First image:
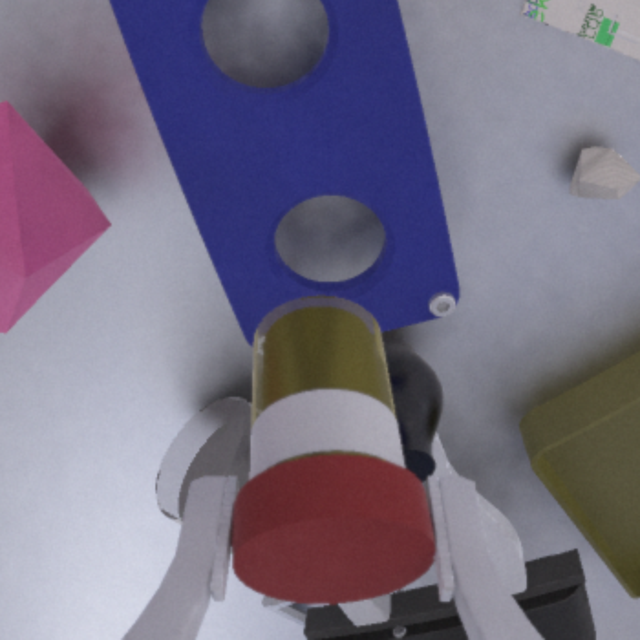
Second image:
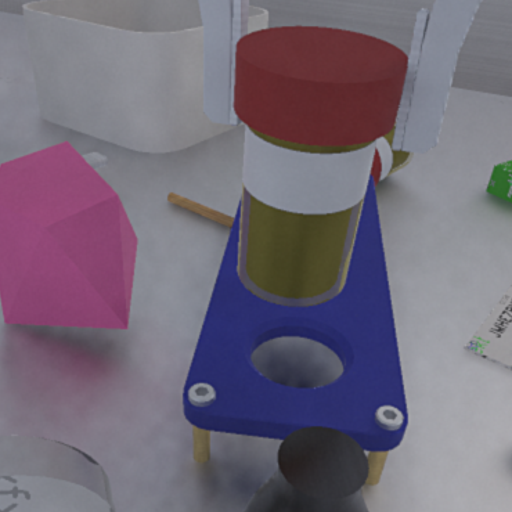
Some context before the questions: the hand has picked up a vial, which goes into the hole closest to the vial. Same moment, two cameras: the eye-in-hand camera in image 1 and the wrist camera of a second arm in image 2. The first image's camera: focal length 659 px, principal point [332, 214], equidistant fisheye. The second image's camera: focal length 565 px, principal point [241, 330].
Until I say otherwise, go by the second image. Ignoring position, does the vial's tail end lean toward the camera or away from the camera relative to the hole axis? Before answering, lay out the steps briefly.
If it were straight, the vial would be seen about 58° from end-on
It's seen about 53° from end-on
Its tail end leans 58 - 53 = 5° toward the camera, so its tip points away from the camera
Answer: toward

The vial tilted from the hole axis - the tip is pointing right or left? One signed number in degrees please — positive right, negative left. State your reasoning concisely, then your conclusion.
Tip at [290, 274]
50 mm back along its center line: [319, 71]
If it were straight, that would be at [315, 65]
The difference has a component of 4.6 px right
At about 5.04 px/mm, that's 4.6 / 5.04 = 0.9 mm
Its tail end leans asin(0.9 / 50) = 1° that way, so its tip points left
Answer: -1

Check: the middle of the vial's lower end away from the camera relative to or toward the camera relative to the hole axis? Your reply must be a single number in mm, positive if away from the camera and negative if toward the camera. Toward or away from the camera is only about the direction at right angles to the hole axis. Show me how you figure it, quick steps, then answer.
The second image: tip at [290, 274], hole at [298, 349]
The first image: tip at [317, 340], hole at [330, 249]
Let g be the gap along the axis, d the offset away from the second image's camera, and s the offset to the right in the second image
s ≈ -4.8 mm
In the second image it looks 18.8 mm out along the axis: 0.77 g + 0.63 d + 0.01 s = 18.8
In the first image it looks 19.6 mm out along the axis: 0.53 g - 0.83 d - 0.16 s = 19.6
Solving: g = 28.3 mm, d = -4.6 mm
Answer: -4.6
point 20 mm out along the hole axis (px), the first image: [332, 297]
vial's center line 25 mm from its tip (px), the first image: [324, 431]
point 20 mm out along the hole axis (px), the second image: [306, 293]
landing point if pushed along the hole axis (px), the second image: [281, 357]
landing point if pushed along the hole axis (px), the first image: [316, 268]
